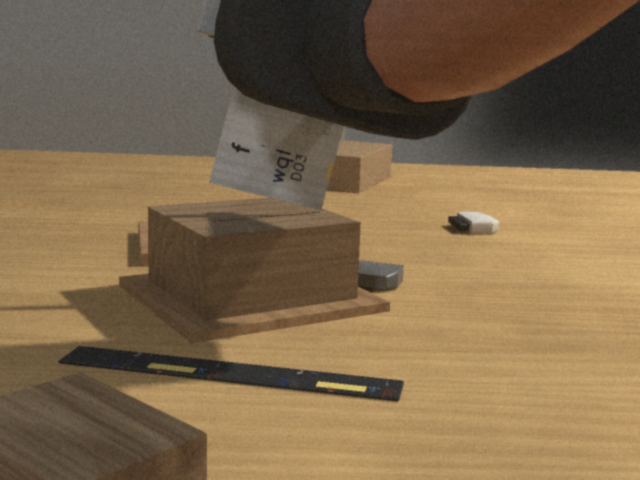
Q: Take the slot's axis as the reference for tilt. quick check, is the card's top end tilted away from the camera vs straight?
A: yes

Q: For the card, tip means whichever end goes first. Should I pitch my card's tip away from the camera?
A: Yes.

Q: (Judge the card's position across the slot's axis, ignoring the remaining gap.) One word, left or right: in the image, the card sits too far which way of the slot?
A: left

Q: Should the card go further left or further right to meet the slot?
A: right

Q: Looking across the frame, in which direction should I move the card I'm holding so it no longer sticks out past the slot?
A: To the right.

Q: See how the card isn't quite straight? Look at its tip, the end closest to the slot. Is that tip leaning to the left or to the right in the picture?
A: Left
